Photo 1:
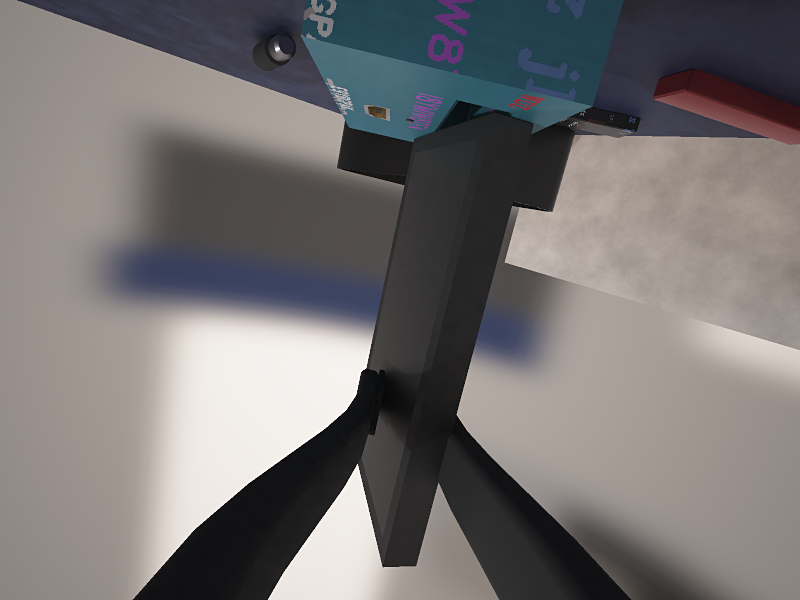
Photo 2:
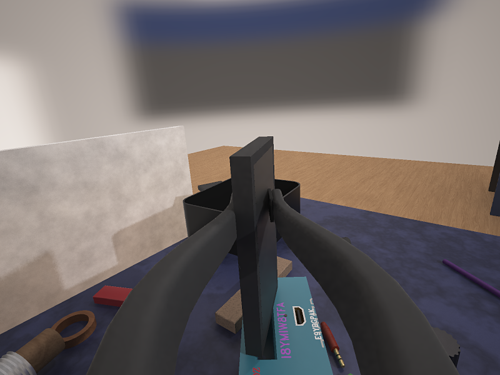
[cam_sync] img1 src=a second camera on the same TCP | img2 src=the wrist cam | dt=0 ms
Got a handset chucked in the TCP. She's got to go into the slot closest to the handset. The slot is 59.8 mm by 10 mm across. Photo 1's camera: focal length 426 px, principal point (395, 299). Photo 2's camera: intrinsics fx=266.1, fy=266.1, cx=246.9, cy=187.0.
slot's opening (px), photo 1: (459, 131)
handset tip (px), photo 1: (460, 132)
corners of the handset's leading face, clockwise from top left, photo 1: (414, 138), (494, 111), (534, 123), (440, 145)
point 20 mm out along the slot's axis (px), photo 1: (442, 205)
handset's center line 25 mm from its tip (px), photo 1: (439, 224)
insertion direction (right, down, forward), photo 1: [0.21, -0.95, -0.22]
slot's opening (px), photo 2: (264, 316)
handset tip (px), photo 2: (264, 315)
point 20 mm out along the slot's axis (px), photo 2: (263, 291)
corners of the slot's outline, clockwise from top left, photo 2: (256, 286), (270, 285), (275, 357), (256, 358)
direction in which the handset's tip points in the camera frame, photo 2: [0.06, 0.95, 0.31]
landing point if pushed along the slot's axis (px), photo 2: (264, 316)
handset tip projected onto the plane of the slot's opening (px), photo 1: (460, 131)
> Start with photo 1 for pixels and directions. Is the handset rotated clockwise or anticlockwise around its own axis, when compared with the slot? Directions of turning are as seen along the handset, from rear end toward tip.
clockwise
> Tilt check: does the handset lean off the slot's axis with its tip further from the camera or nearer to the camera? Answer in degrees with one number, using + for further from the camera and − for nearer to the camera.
0.2
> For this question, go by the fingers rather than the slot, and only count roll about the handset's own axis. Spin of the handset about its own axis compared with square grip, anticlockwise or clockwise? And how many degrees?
clockwise, 13.8°
